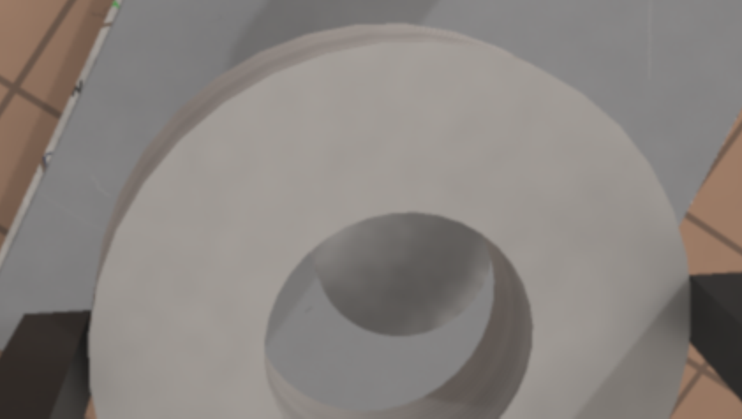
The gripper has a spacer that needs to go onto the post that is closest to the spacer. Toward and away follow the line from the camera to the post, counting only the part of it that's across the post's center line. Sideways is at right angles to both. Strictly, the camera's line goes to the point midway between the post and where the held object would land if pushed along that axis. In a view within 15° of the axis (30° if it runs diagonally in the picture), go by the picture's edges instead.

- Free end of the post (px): (404, 251)
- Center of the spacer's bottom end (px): (374, 295)
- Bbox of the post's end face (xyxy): [315, 165, 492, 336]
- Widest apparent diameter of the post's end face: 180 px
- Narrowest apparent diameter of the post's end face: 167 px
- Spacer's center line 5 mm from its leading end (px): (388, 321)
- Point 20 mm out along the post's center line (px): (461, 349)
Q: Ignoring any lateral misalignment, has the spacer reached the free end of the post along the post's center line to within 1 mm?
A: No
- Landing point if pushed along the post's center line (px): (354, 250)
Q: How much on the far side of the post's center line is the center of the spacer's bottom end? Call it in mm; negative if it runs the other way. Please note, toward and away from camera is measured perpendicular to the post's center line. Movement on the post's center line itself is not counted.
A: -2.7
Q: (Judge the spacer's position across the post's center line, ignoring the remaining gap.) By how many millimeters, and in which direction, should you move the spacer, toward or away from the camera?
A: 2.7 mm away from the camera
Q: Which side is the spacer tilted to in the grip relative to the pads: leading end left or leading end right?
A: Left
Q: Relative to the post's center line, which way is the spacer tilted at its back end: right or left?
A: Right
